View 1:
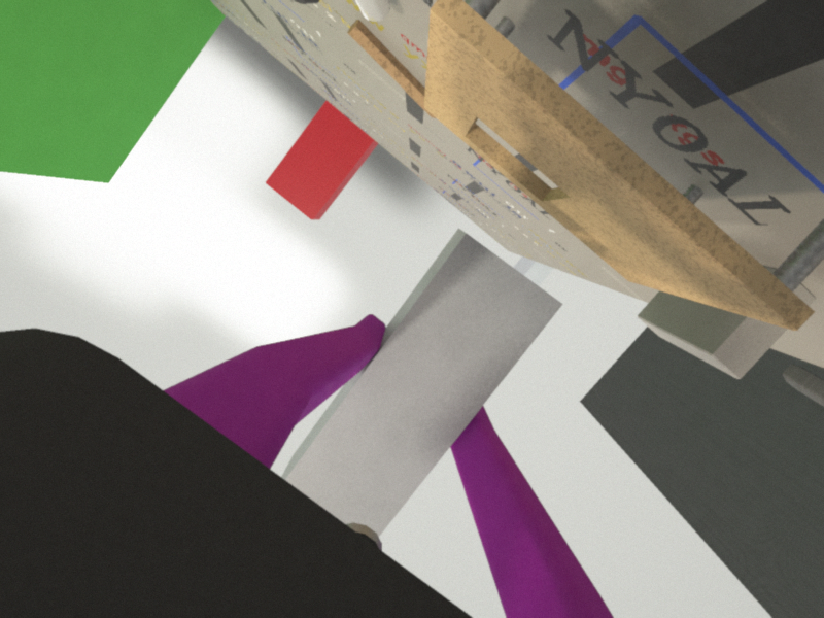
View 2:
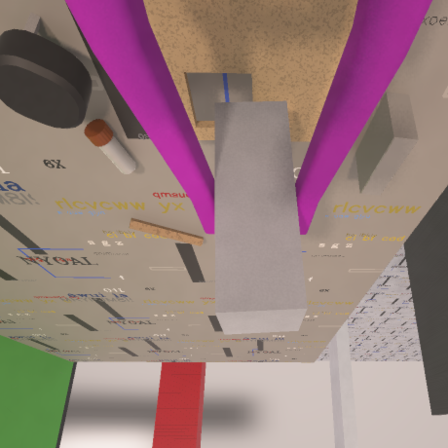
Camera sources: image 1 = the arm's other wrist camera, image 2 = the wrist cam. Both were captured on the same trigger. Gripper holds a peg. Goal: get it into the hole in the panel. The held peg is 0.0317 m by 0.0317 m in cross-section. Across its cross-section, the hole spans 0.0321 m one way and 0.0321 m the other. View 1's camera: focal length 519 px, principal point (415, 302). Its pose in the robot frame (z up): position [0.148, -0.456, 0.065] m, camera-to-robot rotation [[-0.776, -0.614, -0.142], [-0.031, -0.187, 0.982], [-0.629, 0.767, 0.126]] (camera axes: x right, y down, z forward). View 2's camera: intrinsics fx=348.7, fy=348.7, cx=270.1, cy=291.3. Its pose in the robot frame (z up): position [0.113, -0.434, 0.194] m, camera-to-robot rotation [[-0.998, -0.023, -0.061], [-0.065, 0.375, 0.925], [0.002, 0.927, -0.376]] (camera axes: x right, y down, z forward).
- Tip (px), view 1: (505, 262)
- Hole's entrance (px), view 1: (512, 164)
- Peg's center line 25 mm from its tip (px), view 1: (454, 330)
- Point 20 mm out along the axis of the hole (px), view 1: (468, 218)
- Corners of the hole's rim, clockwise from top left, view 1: (476, 116), (570, 197), (541, 201), (465, 136)
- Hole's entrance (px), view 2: (221, 102)
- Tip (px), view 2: (251, 130)
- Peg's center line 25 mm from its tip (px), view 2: (254, 172)
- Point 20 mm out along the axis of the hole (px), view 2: (219, 131)
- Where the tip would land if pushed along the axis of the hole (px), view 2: (252, 95)
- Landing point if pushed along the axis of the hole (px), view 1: (558, 199)
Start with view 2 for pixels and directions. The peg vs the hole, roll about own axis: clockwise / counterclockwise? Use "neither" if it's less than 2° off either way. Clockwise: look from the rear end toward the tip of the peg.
neither
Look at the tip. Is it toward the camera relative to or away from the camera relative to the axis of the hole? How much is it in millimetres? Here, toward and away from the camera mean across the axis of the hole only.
6.0 mm toward
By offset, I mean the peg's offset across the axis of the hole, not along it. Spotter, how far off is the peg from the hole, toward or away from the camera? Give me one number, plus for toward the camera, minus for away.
+6.0 mm
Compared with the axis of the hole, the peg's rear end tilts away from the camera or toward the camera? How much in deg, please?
1° away
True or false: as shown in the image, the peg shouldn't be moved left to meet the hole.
False
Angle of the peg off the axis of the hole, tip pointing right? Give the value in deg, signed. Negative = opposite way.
-3
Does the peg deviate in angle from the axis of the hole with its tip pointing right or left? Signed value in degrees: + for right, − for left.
-3
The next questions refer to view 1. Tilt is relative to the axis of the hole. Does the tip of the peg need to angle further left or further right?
Further right
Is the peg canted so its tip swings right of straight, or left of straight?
Left
